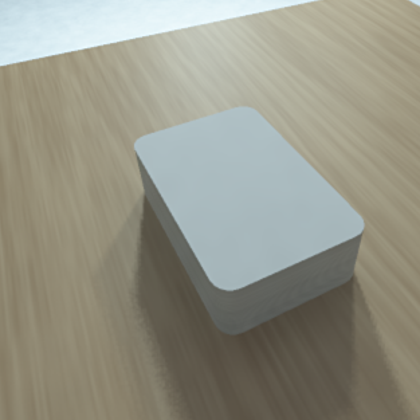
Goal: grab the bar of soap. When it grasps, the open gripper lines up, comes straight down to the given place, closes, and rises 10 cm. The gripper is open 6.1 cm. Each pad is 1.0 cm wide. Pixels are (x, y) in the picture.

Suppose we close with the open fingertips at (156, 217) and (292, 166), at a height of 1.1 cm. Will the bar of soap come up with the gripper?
Yes
